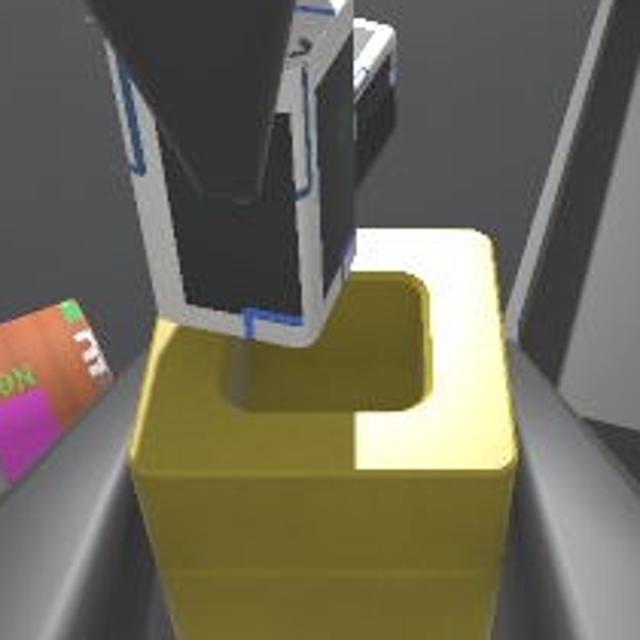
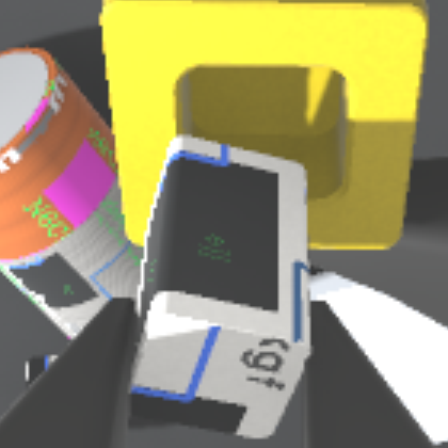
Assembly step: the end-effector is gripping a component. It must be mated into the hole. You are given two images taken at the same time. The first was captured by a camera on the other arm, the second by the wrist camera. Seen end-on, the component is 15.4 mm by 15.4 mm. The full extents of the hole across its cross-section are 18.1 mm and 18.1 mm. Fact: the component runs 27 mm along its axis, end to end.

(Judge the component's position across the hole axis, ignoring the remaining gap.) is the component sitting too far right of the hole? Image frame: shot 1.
no

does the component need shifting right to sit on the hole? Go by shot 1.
yes

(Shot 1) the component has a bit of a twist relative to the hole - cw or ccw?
cw

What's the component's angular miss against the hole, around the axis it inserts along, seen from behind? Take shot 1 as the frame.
15.8 degrees clockwise

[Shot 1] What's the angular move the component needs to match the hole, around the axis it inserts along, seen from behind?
15.8 degrees counterclockwise

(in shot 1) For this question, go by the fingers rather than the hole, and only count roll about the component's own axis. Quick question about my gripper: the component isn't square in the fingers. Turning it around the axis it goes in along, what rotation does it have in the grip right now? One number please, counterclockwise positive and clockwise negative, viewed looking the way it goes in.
-15.8°

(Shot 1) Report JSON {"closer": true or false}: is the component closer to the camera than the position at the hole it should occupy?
{"closer": false}

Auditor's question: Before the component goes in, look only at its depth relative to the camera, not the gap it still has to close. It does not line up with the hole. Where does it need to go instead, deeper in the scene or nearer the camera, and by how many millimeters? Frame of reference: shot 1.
Nearer the camera, 5.2 mm
